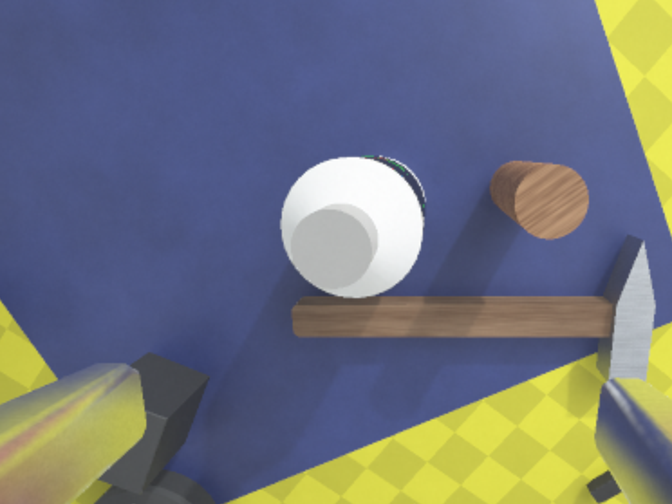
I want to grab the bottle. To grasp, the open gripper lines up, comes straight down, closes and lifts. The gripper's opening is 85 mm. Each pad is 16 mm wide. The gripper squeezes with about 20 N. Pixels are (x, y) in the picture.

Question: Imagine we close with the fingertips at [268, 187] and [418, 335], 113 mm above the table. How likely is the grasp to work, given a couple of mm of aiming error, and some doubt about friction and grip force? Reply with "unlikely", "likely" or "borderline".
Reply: borderline
